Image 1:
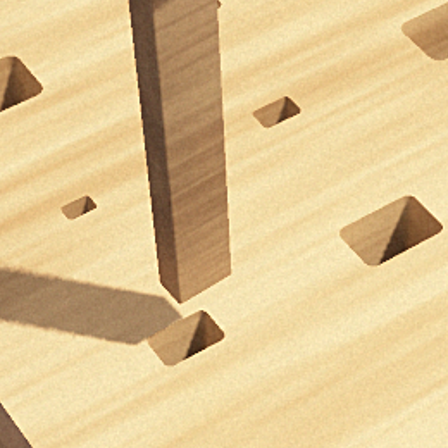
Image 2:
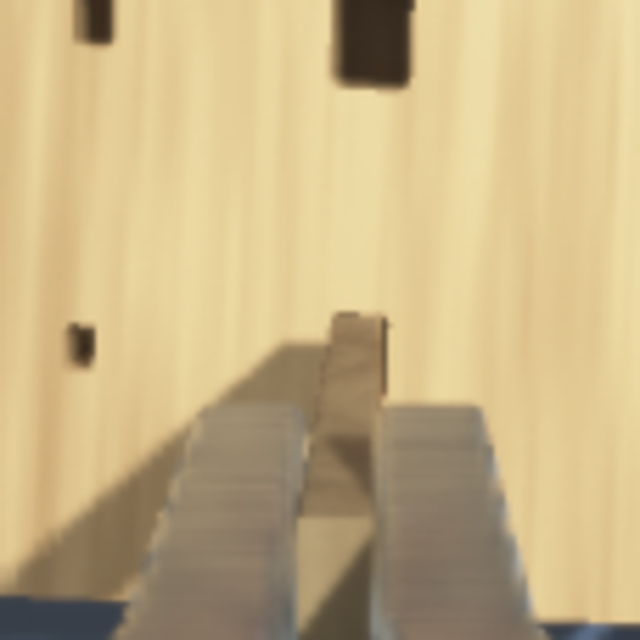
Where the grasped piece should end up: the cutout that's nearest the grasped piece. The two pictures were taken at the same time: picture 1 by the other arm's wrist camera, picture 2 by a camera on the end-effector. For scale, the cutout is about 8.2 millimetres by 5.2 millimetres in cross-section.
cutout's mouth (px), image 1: x=185, y=338
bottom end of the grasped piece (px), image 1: x=195, y=277
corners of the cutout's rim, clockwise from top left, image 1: x=143, y=339, x=203, y=308, x=227, y=337, x=167, y=368
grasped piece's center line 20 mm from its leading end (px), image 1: x=185, y=154
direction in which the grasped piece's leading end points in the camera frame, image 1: [0.03, 0.57, 0.82]
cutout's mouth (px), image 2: x=357, y=359
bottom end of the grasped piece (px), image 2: x=356, y=356
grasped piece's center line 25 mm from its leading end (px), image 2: x=350, y=415
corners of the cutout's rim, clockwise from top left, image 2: x=330, y=311, x=389, y=314, x=385, y=407, x=326, y=404
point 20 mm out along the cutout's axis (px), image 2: x=350, y=393
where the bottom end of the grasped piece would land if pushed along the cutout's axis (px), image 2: x=359, y=341
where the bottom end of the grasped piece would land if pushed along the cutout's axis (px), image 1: x=197, y=332
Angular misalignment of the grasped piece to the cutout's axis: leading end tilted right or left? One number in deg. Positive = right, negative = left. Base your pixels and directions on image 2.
-0.8
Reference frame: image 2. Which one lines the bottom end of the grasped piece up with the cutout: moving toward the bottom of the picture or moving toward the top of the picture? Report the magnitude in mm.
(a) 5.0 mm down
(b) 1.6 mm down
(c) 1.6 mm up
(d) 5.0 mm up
b
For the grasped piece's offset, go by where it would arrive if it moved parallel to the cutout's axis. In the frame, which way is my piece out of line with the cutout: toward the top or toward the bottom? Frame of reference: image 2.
top
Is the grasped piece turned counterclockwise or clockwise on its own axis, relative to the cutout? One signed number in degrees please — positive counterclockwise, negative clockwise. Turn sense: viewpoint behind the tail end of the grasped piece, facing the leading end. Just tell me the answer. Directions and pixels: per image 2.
+2.4
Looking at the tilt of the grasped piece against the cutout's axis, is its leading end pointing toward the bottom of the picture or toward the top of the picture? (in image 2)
up
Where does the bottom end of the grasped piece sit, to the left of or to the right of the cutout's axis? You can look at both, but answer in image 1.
right
